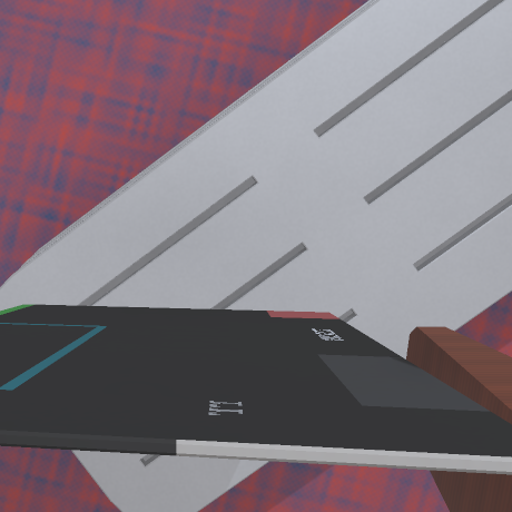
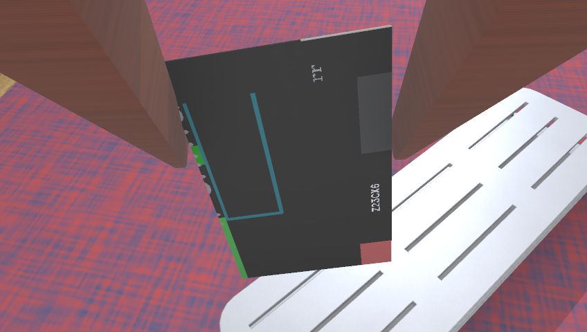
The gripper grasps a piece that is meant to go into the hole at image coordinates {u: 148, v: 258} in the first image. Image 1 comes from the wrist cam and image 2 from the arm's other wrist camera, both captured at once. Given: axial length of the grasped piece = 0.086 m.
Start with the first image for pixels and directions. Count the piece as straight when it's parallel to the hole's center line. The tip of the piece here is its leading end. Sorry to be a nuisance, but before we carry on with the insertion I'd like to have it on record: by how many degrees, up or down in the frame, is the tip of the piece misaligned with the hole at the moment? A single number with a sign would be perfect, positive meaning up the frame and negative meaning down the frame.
-9°
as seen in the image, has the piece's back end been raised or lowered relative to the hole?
it's been raised.
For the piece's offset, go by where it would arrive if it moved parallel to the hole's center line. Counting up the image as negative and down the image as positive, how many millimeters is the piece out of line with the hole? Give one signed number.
+5.5 mm
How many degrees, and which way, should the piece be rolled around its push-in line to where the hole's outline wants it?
37° counterclockwise.
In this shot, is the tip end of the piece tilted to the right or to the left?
It's tilted to the right.
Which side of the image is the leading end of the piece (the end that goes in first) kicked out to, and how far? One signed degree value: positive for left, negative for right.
-6°
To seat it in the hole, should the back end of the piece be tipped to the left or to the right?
right
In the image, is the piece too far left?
No
